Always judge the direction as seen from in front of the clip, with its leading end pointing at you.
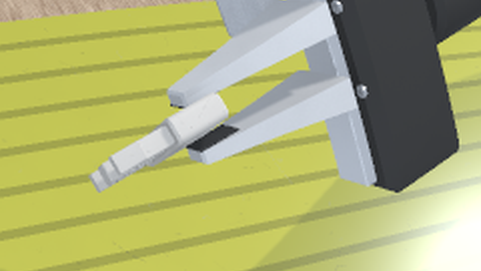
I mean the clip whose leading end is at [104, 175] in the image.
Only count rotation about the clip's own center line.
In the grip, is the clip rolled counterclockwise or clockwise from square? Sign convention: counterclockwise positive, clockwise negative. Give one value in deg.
+26

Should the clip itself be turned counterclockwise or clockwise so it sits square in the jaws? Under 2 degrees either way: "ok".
Clockwise
